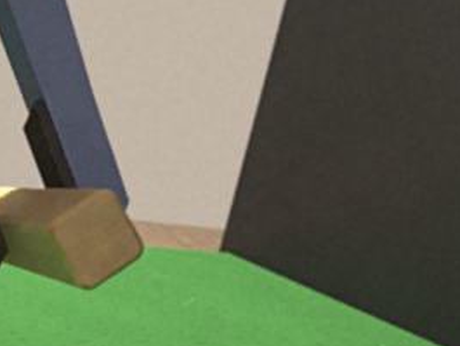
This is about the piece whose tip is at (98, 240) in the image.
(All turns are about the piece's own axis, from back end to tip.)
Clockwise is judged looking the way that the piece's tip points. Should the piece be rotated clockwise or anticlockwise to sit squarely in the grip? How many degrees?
anticlockwise, 15°

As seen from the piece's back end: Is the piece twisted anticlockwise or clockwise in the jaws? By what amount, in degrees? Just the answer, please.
clockwise, 15°

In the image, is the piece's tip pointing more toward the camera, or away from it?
toward
